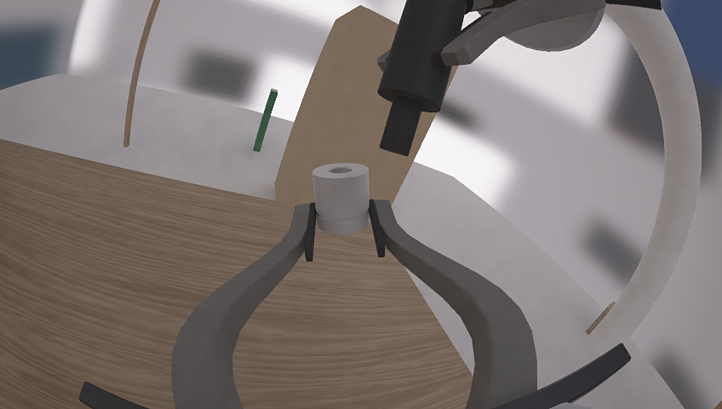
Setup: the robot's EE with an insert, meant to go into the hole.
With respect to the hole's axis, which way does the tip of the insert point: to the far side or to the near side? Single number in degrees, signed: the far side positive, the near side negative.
-12.4
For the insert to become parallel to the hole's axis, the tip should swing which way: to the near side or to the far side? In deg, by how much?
12.4° to the far side
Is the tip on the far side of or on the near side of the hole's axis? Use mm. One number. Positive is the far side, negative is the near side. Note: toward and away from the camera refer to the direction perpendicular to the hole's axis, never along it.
-30.4
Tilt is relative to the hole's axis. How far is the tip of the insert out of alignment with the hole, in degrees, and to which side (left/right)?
17.5 degrees, left
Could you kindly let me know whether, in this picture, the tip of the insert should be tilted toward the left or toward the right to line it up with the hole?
The tip should be tilted toward the right.
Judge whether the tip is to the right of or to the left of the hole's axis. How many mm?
17.0 mm right
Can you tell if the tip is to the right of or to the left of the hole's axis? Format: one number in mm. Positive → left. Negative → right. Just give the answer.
-17.0
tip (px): (393, 152)
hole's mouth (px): (340, 169)
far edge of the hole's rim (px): (341, 166)
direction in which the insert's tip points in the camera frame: [-0.28, 0.94, 0.19]
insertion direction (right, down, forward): [0.02, 0.92, 0.40]
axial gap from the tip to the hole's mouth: 13.1 mm
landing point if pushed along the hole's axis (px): (392, 197)
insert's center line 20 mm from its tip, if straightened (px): (393, 77)
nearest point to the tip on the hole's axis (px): (339, 136)
